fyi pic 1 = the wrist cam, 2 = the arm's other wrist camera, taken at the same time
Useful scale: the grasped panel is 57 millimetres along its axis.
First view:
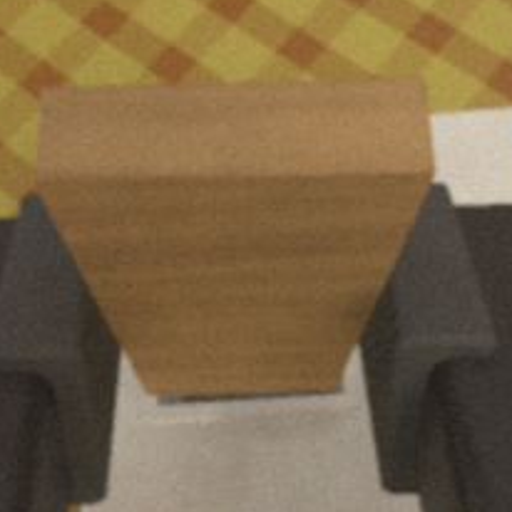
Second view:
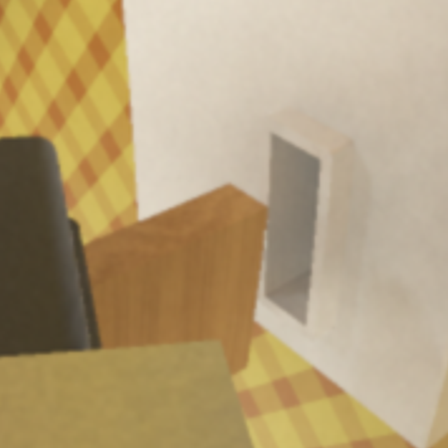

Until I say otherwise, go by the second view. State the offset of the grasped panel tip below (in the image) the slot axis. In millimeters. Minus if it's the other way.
1.6
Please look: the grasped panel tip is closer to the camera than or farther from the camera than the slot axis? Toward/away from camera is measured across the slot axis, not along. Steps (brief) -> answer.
The second view: tip at (241, 278), slot at (290, 233)
The first view: tip at (240, 368), slot at (249, 369)
Let g be the gap along the axis, d the offset away from the second view's camera, and s the offset downward in the second view
s ≈ 1.6 mm
In the second view it looks 6.2 mm out along the axis: 0.8 g + 0.59 d - 0.01 s = 6.2
In the first view it looks 0.3 mm out along the axis: 0.23 g + 0.81 d - 0.54 s = 0.3
Solving: g = 8.5 mm, d = -1.0 mm
Answer: closer
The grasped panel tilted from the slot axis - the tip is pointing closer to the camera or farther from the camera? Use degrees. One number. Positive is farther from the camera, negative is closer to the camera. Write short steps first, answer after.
If it were straight, the grasped panel would be seen about 58° from end-on
It's seen about 54° from end-on
Its rear end leans 58 - 54 = 4° closer to the camera, so its tip points farther from the camera
Answer: 4
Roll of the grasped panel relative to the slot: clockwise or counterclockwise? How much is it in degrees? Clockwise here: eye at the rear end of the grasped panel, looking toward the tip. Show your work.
Across its tip, its midline runs from (223, 265) to (259, 291)
Matched to the slot, that would run from (223, 266) to (259, 291)
So it's rolled about 1° clockwise
Answer: clockwise, 1 deg
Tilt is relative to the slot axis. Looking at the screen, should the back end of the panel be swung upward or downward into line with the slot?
downward
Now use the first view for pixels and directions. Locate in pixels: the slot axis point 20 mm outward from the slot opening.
(234, 320)
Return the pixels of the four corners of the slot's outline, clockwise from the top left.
(156, 345), (339, 332), (345, 394), (156, 406)
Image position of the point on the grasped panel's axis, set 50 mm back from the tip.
(235, 183)
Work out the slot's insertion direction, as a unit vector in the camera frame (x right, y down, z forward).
[0.06, 0.43, 0.90]
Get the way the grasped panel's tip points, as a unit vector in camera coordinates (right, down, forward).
[0.00, 0.41, 0.91]
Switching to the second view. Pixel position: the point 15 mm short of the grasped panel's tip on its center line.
(118, 339)
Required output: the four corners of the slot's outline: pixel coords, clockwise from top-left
(270, 131), (321, 159), (306, 327), (263, 295)
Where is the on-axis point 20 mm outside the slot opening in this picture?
(134, 316)
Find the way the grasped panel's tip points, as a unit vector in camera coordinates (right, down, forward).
[0.86, -0.35, 0.38]
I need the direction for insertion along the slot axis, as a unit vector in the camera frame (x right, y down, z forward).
[0.86, -0.40, 0.32]
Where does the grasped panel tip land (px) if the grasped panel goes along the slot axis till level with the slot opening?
(302, 244)
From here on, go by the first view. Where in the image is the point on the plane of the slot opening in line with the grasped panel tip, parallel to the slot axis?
(246, 385)
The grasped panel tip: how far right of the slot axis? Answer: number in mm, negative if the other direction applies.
-0.3
